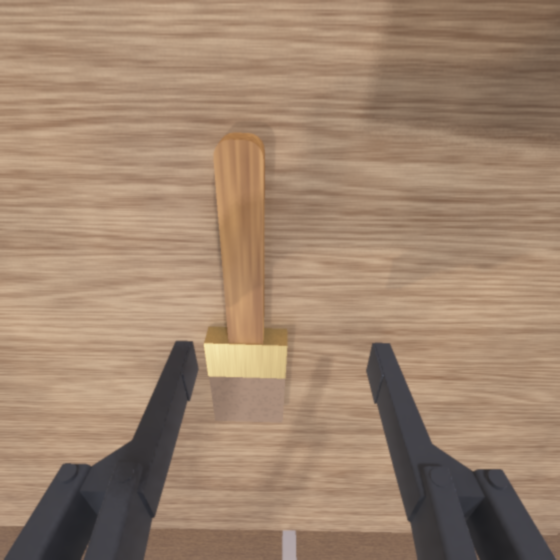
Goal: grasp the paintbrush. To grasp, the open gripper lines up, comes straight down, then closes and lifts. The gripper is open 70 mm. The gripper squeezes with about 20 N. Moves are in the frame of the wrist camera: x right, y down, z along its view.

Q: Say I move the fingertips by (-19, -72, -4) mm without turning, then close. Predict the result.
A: It's held firmly, and lifts cleanly.

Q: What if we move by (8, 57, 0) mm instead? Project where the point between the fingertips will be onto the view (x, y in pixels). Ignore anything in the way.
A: (302, 495)

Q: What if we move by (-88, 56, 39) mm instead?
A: (113, 445)

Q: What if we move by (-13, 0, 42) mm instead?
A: (257, 338)

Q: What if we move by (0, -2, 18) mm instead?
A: (282, 343)

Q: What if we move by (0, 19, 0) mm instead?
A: (282, 403)
